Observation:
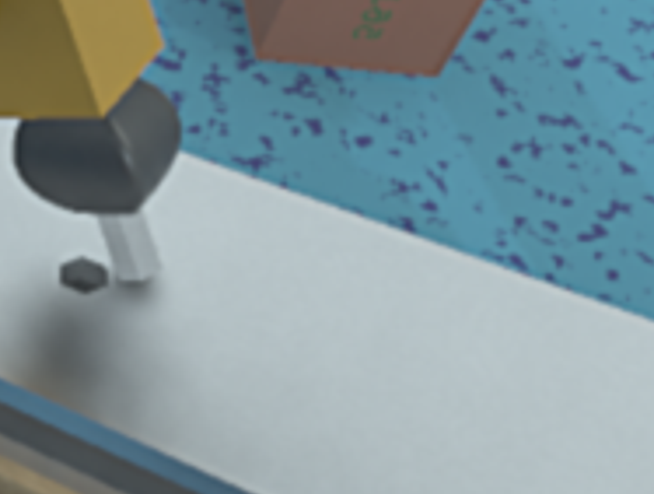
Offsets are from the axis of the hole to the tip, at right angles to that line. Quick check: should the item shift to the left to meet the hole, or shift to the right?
It should shift to the left.
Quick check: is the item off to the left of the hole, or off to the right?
It's off to the right.
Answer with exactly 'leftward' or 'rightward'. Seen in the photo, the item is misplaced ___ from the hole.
rightward
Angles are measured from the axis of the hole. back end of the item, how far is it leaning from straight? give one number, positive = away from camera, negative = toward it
+10°
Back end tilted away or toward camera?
away
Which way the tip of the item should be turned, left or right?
It should be turned to the left.
